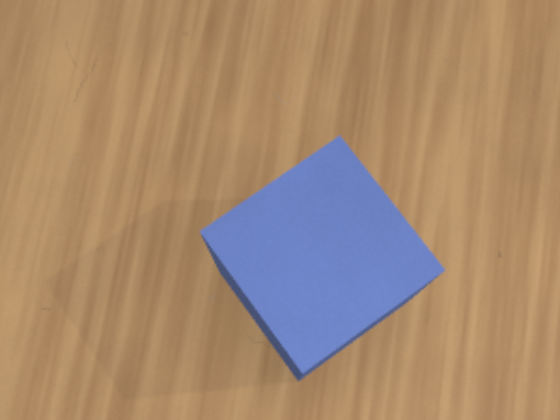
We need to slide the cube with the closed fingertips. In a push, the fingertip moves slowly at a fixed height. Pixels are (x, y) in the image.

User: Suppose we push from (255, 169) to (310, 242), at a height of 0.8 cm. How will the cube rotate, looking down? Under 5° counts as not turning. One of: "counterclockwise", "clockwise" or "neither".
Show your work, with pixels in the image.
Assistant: In the image, it goes mostly down.
The center of mass is at (316, 271). Projected to the push's height, it's at (314, 282).
The push's line passes right of the center of mass.
Pushing down, right of the center of mass, turns it clockwise.
Answer: clockwise
